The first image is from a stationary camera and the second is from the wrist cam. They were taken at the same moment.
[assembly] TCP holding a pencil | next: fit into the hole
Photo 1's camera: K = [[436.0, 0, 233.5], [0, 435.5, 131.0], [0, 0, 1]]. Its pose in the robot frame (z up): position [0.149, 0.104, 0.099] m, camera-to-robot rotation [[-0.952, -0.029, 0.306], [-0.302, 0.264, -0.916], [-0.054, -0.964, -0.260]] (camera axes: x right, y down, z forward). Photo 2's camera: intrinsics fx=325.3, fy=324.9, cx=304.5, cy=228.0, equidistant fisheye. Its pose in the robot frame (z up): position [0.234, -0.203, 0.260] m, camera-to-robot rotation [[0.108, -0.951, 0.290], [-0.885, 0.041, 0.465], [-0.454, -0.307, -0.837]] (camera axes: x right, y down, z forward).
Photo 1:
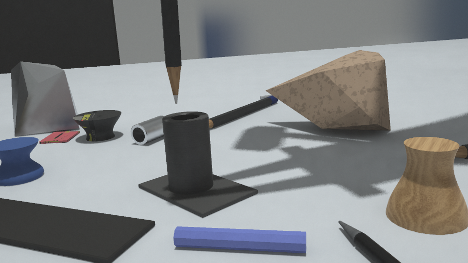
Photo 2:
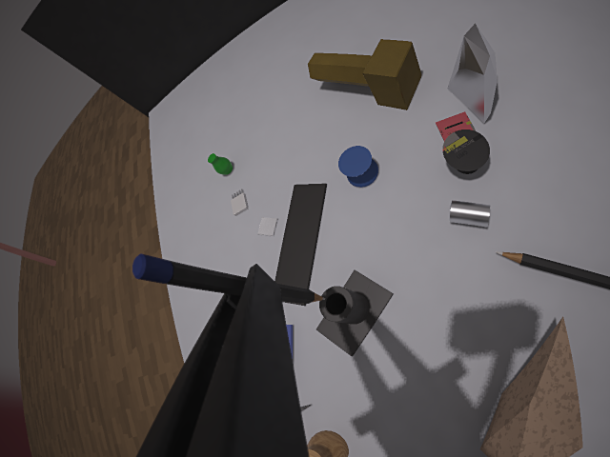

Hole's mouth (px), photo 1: [185, 116]
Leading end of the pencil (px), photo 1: [176, 103]
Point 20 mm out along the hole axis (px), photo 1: [182, 81]
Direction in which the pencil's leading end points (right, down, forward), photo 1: [0.02, 0.94, 0.34]
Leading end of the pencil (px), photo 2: [324, 298]
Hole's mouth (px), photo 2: [335, 303]
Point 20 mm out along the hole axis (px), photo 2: [324, 300]
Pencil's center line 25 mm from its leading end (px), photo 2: [305, 296]
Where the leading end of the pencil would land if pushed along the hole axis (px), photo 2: [329, 300]
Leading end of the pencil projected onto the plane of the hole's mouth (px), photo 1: [177, 118]

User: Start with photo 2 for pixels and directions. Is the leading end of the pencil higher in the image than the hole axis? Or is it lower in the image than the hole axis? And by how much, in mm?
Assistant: 1.3 mm higher

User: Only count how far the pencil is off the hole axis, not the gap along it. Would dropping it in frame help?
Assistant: Yes

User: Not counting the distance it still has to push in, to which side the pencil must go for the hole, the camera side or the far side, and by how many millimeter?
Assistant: To the camera side, 5.5 mm.

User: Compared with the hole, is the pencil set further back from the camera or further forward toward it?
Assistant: Further back

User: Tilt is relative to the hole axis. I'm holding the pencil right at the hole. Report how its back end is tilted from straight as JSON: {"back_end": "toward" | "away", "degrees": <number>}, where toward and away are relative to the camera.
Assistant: {"back_end": "away", "degrees": 4}

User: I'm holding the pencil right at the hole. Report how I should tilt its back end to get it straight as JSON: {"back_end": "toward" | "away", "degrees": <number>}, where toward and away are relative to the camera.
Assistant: {"back_end": "toward", "degrees": 4}

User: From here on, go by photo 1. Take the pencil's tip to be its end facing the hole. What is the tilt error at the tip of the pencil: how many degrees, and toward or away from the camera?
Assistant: 5° away from the camera

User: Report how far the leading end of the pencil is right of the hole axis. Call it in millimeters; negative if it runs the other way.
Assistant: -4.4
